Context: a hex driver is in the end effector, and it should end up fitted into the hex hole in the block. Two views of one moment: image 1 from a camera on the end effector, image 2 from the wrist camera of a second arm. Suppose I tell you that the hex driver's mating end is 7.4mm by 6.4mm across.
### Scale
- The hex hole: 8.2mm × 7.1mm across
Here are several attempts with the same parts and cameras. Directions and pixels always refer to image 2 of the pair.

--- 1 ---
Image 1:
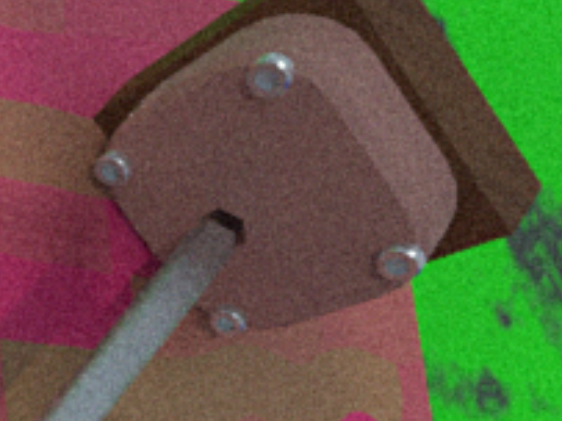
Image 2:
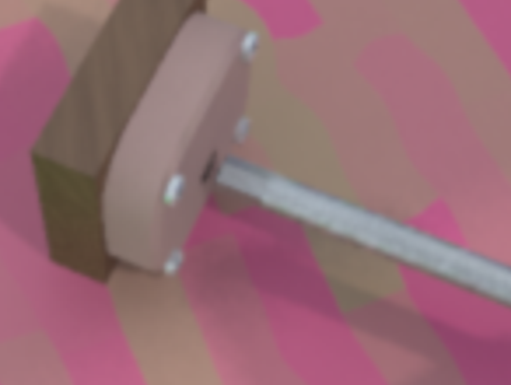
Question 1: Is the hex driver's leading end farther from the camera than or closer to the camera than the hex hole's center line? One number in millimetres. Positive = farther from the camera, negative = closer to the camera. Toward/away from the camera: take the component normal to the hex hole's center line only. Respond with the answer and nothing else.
0.0
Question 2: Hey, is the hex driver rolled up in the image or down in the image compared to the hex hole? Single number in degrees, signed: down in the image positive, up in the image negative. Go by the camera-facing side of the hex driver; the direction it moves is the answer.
0
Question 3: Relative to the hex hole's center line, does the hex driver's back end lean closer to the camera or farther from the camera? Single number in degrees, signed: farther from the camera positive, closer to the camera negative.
0
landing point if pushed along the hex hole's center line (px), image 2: (209, 166)

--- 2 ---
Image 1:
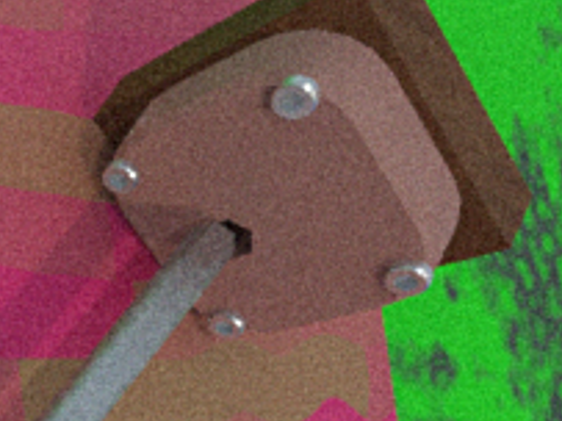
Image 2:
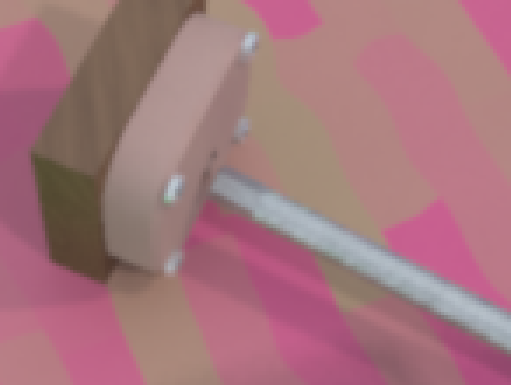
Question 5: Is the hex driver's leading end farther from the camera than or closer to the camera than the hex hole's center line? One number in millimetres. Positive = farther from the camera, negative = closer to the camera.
-1.0
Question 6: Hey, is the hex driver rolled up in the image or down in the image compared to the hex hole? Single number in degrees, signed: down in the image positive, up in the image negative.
-3
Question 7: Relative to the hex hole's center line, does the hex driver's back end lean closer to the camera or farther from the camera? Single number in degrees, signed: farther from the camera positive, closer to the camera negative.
-1
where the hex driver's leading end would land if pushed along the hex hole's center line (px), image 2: (204, 176)

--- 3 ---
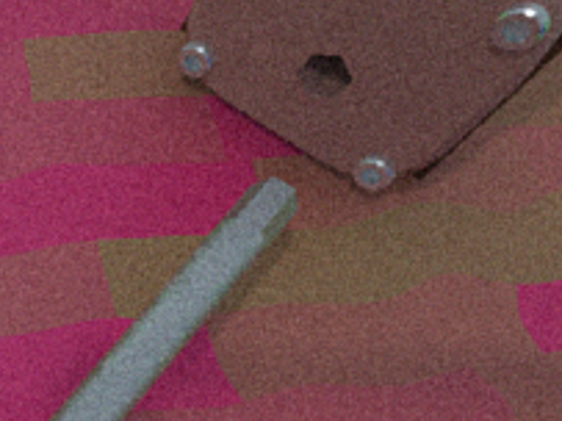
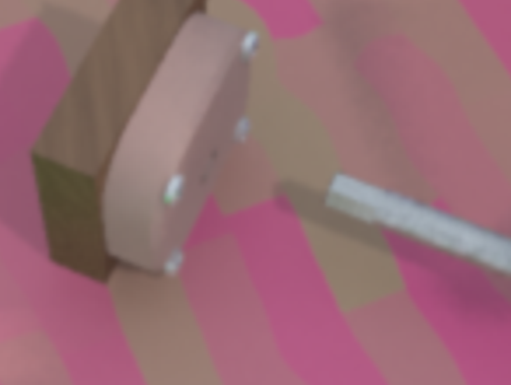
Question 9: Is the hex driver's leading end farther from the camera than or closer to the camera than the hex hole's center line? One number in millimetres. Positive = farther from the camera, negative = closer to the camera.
3.2
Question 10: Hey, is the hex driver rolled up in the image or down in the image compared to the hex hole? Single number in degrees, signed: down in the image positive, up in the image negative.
-23
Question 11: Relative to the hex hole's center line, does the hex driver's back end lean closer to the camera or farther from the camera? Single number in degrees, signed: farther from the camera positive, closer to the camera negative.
0
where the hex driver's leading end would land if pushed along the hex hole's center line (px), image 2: (221, 143)
